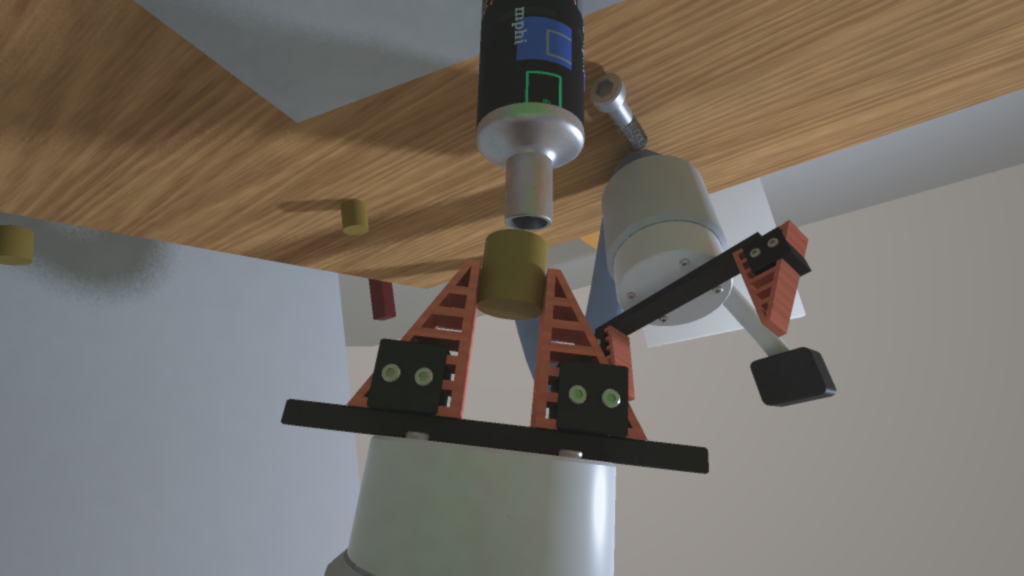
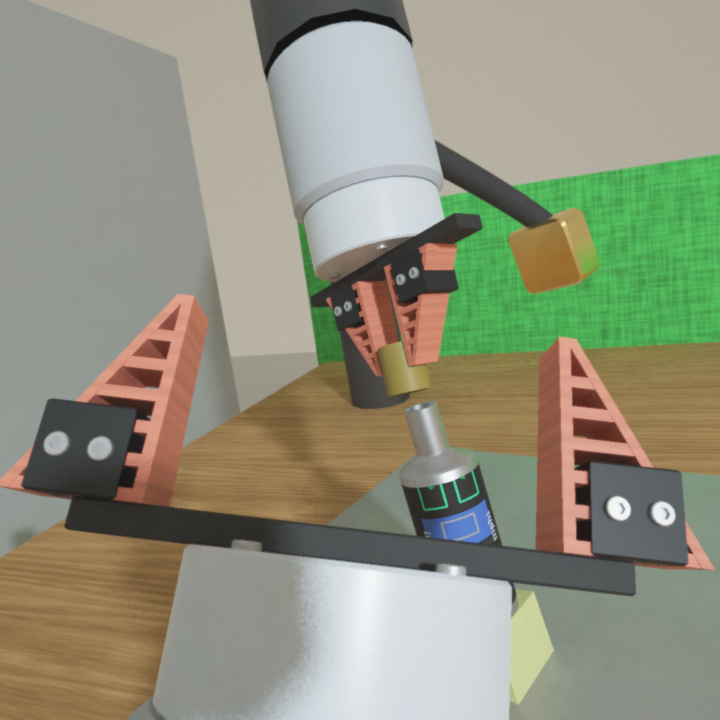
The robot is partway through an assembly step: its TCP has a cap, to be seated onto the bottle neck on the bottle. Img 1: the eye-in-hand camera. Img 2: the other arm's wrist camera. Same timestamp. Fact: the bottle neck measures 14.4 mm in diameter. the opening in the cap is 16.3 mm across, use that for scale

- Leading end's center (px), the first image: (516, 244)
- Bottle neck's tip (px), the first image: (528, 223)
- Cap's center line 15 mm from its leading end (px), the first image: (511, 290)
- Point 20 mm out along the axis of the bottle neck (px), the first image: (526, 288)
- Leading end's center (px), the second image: (409, 392)
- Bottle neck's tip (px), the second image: (420, 406)
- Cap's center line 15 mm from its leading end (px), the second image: (402, 358)
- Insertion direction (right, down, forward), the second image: [0.29, 0.96, 0.06]
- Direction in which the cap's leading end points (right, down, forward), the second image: [0.21, 0.97, -0.11]
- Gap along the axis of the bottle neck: 6.5 mm
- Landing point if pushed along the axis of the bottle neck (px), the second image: (414, 407)
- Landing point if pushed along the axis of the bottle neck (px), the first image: (517, 223)
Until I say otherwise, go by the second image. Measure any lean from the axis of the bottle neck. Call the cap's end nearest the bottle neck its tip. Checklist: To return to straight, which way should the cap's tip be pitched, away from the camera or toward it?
The tip should be pitched 10.0° away from the camera.
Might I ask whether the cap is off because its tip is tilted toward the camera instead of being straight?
Yes
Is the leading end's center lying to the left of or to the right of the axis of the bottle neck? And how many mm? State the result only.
2.5 mm left
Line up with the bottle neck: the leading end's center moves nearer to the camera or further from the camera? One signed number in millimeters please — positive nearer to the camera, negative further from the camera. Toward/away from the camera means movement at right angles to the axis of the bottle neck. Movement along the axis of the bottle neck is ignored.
2.2
